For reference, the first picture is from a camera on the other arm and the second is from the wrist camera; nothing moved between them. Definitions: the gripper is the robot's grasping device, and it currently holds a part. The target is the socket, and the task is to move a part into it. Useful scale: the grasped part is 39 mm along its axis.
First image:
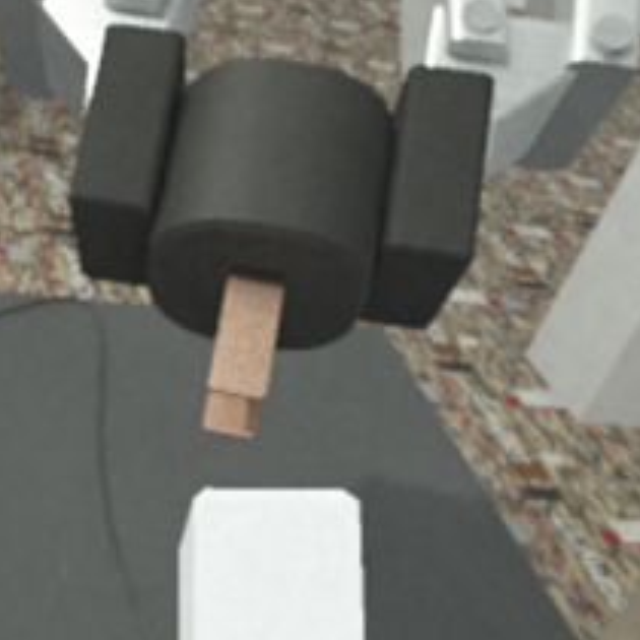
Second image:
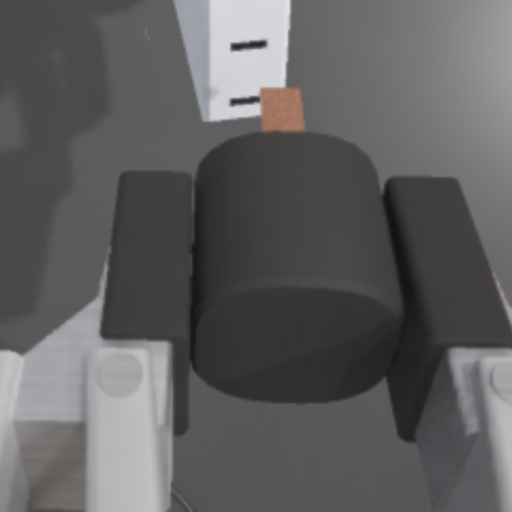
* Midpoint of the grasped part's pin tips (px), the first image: (231, 415)
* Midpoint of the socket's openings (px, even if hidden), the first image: (248, 525)
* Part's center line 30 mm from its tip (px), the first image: (271, 194)
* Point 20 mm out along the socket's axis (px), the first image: (246, 358)
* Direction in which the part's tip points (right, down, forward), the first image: [-0.20, 0.93, -0.30]
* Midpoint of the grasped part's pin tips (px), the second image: (276, 116)
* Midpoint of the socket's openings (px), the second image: (248, 73)
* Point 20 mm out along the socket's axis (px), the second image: (275, 154)
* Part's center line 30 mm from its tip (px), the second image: (289, 286)
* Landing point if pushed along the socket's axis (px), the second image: (258, 68)
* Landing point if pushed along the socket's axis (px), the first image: (232, 523)
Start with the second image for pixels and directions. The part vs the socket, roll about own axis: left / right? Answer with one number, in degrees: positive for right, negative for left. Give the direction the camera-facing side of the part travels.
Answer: 1
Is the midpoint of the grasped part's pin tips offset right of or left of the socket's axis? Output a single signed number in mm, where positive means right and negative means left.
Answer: 2.1
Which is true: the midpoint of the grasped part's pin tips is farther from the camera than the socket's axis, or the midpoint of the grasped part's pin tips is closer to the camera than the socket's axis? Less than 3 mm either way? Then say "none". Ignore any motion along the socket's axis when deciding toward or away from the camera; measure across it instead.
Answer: none
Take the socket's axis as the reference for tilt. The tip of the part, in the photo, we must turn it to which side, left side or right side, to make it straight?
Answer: left
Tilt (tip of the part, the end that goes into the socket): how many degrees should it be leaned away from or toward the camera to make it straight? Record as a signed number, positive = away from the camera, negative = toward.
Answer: 2°
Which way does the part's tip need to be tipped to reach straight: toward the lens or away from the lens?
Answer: Away from the lens, by 2°.
